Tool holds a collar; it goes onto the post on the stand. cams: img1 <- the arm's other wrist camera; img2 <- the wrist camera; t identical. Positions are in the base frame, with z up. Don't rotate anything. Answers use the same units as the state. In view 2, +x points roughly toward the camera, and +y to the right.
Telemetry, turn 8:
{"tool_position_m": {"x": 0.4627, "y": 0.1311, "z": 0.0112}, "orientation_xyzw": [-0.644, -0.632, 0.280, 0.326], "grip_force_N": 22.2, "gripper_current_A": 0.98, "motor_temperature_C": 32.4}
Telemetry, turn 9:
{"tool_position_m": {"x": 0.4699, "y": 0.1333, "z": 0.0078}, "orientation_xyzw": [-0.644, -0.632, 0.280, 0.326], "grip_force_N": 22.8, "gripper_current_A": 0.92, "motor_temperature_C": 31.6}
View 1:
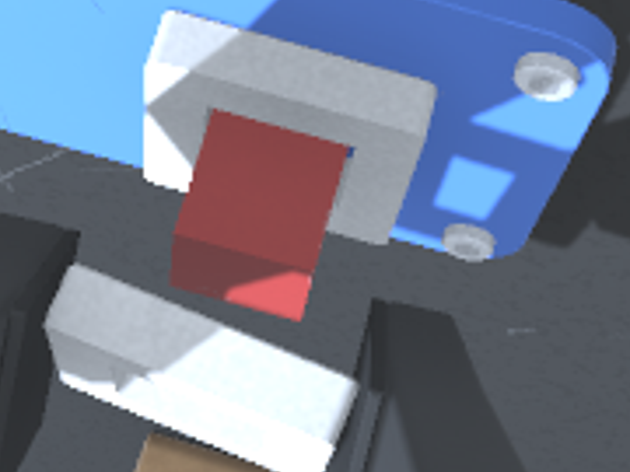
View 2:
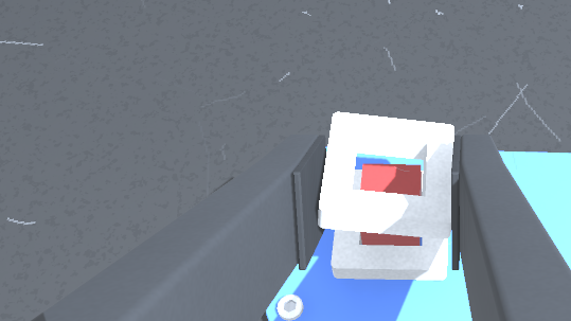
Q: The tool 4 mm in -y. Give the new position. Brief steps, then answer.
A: Now at {"x": 0.4699, "y": 0.1333, "z": 0.0078}
Move by {"x": 0.0000, "y": -0.0040, "z": 0.0000}
x: 0.4699 + 0.0000 = 0.4699
y: 0.1333 - 0.0040 = 0.1293
z: 0.0078 + 0.0000 = 0.0078
Final answer: {"x": 0.4699, "y": 0.1293, "z": 0.0078}
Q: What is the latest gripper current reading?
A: 0.92 A
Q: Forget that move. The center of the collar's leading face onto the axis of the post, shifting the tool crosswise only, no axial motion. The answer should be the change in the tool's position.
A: {"x": -0.0034, "y": 0.0001, "z": 0.0000}
